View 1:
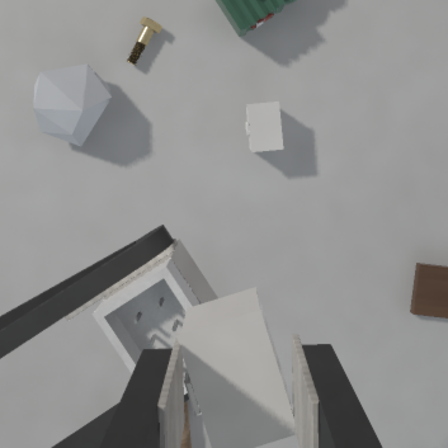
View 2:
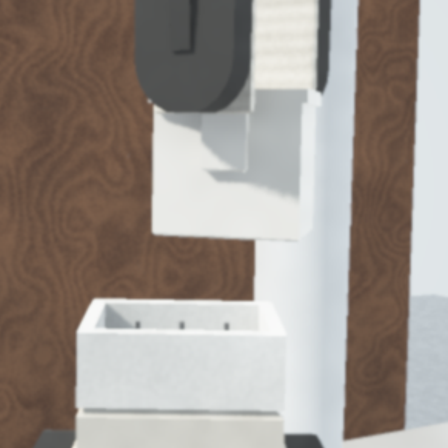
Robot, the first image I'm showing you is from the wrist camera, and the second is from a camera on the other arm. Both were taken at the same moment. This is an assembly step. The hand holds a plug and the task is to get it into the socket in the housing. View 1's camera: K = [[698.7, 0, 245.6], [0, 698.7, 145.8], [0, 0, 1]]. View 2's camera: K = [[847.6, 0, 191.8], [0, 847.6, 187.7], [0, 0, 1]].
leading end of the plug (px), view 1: [237, 346]
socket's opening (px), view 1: [161, 339]
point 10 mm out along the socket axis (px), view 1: [156, 355]
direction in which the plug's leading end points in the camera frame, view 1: [-0.02, -0.03, 1.00]
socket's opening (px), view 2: [182, 315]
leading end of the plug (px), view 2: [235, 232]
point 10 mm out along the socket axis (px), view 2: [183, 240]
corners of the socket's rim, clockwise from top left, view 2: [105, 302], [259, 304], [270, 331], [93, 328]
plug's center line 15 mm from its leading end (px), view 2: [237, 130]
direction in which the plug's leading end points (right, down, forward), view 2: [-0.02, 1.00, 0.07]
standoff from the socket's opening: 0.93 cm
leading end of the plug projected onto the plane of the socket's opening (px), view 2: [233, 294]
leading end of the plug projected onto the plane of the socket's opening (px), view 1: [237, 332]
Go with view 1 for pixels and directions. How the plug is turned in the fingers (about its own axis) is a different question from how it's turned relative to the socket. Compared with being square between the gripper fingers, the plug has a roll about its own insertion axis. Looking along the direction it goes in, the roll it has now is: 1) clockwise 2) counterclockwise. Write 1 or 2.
2
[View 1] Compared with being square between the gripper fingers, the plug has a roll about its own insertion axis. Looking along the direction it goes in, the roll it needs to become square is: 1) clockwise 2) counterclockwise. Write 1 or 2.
1
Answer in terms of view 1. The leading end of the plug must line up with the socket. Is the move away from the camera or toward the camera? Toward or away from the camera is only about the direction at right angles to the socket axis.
away
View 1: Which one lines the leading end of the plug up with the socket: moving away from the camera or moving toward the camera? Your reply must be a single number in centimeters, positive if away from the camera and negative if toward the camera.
+0.42
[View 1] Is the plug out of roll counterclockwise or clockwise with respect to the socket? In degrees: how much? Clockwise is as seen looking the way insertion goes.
clockwise, 16°
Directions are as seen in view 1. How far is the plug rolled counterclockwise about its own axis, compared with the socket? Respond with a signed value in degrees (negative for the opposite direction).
-16
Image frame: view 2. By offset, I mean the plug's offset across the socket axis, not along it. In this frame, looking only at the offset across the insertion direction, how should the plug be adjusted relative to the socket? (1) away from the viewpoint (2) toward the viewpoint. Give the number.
2
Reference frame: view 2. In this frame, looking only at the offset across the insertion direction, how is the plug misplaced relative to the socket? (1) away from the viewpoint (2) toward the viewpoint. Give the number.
1
